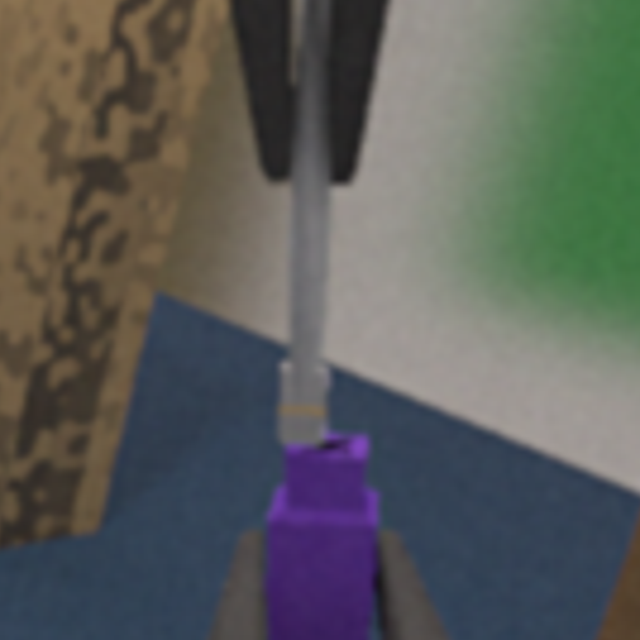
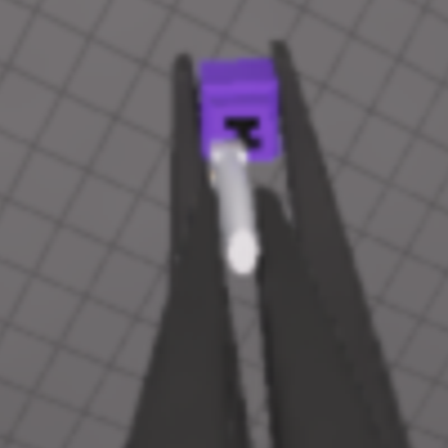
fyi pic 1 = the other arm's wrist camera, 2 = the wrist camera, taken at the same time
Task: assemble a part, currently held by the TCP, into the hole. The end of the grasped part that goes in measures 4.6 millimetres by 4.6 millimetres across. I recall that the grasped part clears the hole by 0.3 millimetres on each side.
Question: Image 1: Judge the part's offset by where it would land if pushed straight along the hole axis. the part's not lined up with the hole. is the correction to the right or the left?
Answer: to the right
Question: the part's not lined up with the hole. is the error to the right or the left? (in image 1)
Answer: to the left
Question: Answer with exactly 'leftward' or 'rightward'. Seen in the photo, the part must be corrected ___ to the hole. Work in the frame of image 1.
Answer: rightward
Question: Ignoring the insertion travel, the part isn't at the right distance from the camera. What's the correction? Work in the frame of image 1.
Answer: Move it farther from the camera.
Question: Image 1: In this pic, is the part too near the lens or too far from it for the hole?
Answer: Too near
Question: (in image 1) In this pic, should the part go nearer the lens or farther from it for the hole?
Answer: Farther
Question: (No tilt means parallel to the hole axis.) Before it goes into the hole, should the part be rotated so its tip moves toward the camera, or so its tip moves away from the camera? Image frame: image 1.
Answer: It should be rotated so its tip moves away from the camera.
